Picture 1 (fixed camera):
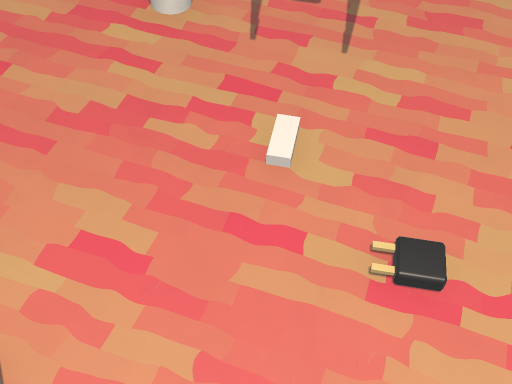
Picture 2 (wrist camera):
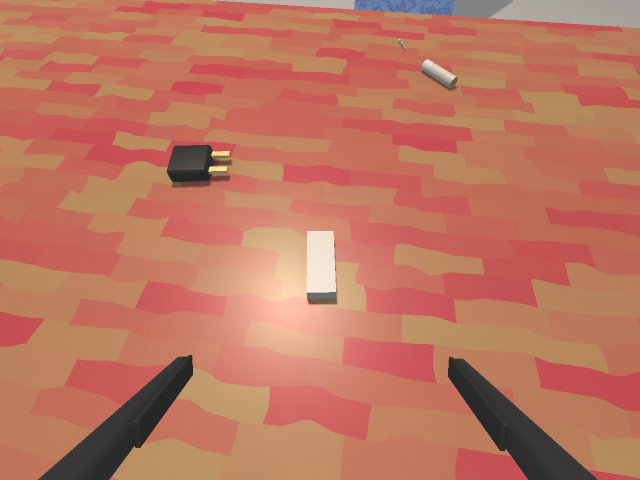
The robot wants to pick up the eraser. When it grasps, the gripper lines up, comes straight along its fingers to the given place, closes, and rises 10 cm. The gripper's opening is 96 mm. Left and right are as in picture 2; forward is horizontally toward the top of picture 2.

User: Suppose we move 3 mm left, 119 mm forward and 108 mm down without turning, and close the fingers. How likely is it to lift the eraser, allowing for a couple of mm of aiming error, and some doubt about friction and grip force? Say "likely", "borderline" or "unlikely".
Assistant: likely

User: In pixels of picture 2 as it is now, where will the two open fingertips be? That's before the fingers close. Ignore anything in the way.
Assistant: (259, 245) and (373, 246)

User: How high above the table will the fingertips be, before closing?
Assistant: 14 mm

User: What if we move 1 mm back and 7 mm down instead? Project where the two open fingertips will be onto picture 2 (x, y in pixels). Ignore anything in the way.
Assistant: (198, 371) and (442, 373)

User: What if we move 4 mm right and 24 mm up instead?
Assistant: (179, 347) and (484, 349)
